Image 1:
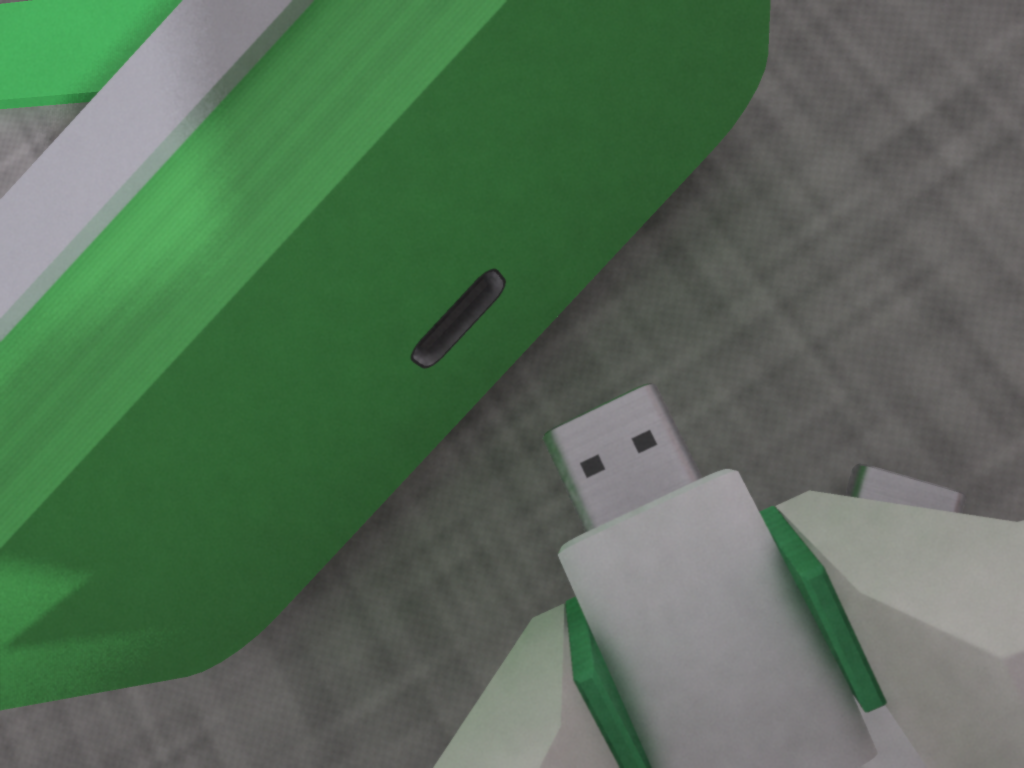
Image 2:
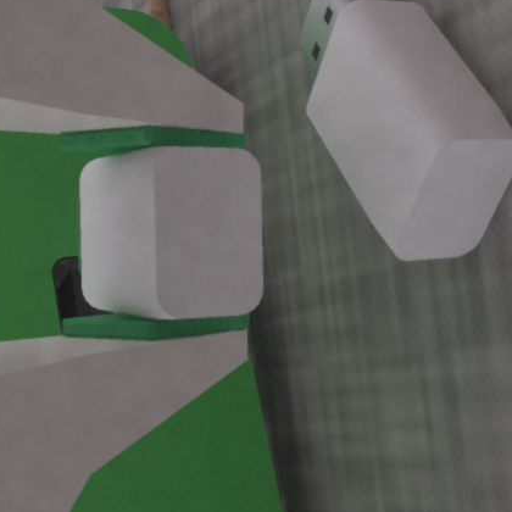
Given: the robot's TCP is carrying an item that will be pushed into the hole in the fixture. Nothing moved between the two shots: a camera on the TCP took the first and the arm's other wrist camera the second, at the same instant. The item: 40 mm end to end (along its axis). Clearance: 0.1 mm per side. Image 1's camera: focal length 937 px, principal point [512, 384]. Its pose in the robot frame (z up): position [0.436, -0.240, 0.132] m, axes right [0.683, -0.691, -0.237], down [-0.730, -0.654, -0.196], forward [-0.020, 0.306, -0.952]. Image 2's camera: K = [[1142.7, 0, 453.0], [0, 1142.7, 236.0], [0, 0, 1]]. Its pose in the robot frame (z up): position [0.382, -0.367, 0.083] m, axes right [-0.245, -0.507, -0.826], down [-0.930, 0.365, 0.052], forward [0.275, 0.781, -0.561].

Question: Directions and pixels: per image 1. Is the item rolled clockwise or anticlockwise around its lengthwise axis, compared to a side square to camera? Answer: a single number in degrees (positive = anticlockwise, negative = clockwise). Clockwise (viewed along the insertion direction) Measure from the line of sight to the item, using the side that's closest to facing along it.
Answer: 1.6
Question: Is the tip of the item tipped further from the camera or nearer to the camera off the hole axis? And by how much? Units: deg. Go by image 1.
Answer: 0.9° further
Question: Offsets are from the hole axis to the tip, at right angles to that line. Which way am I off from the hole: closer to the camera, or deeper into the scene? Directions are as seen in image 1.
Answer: Closer to the camera.
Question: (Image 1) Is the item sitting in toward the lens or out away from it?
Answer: in
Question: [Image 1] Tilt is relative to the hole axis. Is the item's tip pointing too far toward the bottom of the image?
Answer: No
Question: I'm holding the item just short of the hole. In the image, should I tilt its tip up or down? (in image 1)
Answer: Down
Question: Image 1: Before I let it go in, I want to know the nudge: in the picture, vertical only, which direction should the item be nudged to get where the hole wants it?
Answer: Down
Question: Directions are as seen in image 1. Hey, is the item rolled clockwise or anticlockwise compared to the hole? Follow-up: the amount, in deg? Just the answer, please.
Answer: 2.0° clockwise
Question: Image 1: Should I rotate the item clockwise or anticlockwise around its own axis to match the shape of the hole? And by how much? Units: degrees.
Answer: 2.0° anticlockwise
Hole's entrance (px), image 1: [459, 319]
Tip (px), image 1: [600, 413]
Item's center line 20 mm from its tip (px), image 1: [684, 589]
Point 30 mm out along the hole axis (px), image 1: [651, 500]
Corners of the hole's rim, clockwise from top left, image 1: [490, 266], [507, 286], [429, 369], [408, 354]
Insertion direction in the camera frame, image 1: [-0.69, -0.65, 0.31]
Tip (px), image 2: [103, 234]
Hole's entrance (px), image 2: [84, 299]
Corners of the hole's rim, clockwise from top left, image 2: [52, 260], [101, 257], [115, 338], [65, 343]
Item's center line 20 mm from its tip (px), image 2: [151, 233]
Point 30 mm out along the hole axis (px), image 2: [141, 226]
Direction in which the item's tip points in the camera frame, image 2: [-0.55, 0.00, 0.83]
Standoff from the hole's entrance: 0.0200 m
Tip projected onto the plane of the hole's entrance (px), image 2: [69, 281]
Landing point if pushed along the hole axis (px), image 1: [472, 295]
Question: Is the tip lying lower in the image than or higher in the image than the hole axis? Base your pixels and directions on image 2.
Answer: Higher
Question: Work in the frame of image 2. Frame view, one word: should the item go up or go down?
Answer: down
